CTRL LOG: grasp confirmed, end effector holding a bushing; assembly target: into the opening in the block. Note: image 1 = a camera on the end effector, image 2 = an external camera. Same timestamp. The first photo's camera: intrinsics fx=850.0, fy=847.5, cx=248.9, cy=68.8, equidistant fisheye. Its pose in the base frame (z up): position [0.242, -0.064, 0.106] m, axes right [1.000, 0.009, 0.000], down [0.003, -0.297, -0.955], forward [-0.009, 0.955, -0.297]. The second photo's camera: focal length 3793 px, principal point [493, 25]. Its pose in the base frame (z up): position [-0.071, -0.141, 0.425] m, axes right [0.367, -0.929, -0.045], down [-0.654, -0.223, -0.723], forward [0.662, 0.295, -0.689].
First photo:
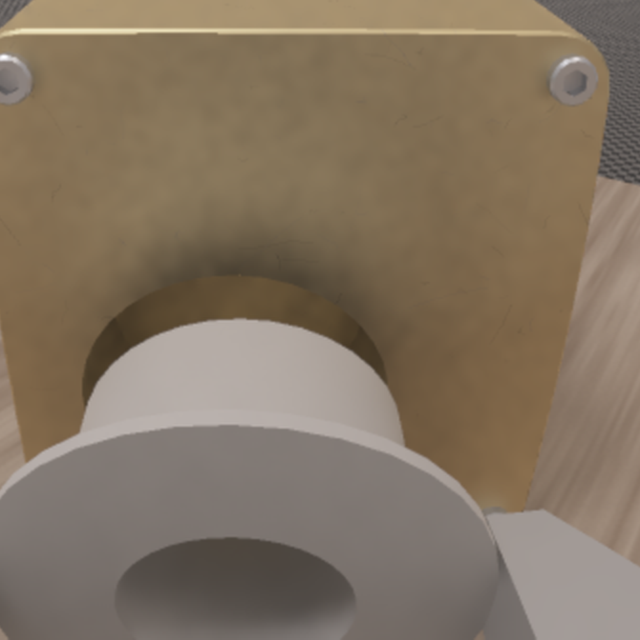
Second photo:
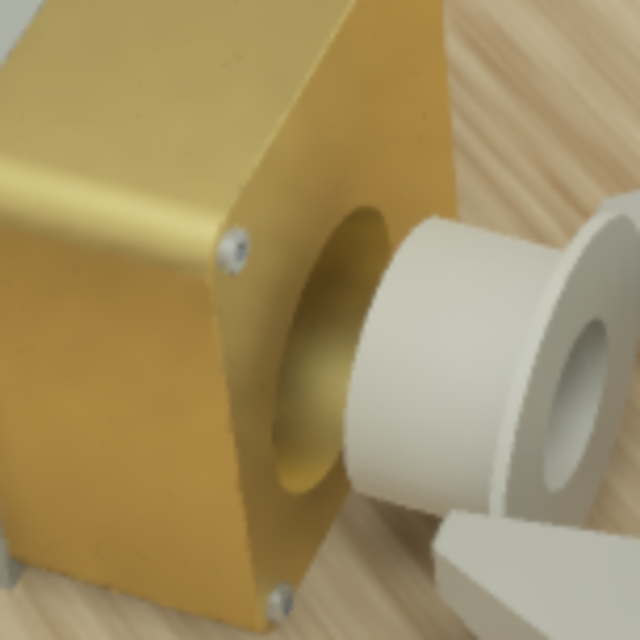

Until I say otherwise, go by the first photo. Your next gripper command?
Move the bushing 1 mm to the left and 1 mm further from the camera. Then push it straight in.
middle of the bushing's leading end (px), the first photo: [242, 446]
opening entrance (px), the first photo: [234, 404]
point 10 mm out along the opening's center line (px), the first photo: [232, 454]
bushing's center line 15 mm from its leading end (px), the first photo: [238, 536]
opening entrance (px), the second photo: [333, 349]
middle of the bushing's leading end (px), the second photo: [402, 355]
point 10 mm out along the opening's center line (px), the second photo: [400, 367]
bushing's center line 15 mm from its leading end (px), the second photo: [503, 384]
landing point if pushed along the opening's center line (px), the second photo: [336, 337]
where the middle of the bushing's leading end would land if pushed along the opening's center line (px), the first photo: [243, 397]

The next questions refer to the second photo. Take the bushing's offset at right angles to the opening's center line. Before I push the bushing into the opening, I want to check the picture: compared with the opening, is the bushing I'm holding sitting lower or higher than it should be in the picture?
higher

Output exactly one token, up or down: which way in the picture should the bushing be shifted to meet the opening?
down
